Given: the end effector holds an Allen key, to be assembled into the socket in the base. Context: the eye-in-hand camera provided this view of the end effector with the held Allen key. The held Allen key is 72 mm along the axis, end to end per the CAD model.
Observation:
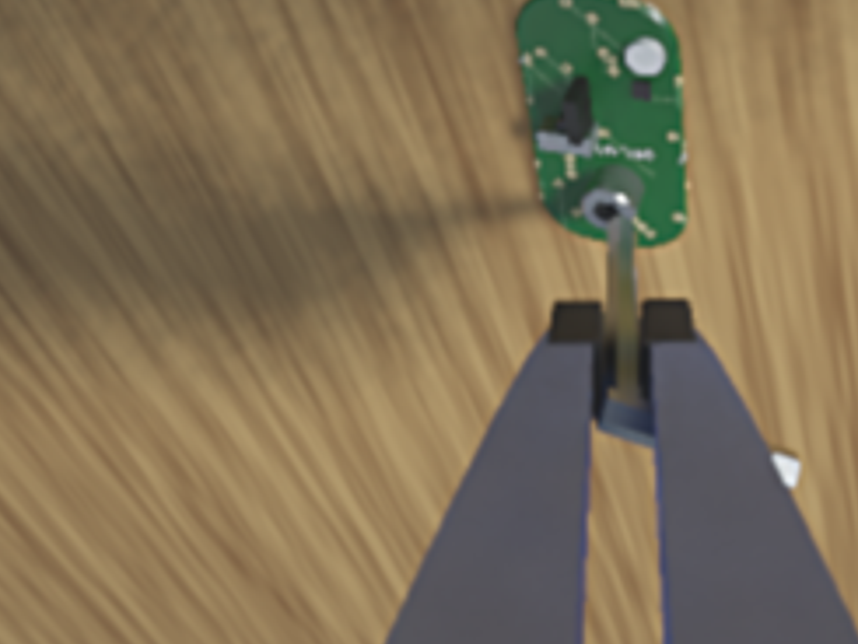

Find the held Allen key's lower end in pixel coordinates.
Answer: [621, 228]
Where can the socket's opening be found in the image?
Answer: [607, 212]
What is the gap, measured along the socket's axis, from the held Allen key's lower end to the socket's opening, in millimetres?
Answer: 4 mm
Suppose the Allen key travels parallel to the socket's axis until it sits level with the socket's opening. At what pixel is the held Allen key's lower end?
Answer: [626, 214]
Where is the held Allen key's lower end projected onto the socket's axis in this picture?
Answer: [601, 226]
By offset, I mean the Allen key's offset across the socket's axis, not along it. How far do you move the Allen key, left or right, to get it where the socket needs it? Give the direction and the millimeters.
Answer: 4 mm left
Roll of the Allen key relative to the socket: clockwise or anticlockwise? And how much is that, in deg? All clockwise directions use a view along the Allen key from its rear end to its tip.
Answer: Can't tell exactly from this view: somewhere between 56 degrees clockwise and 13 degrees clockwise. I'd look again from closer, or from another side.
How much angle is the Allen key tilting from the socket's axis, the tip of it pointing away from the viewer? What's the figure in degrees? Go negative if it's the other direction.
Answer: 30
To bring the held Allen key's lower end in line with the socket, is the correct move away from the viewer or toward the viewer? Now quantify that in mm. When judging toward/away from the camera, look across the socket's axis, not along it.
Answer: Away, 2 mm
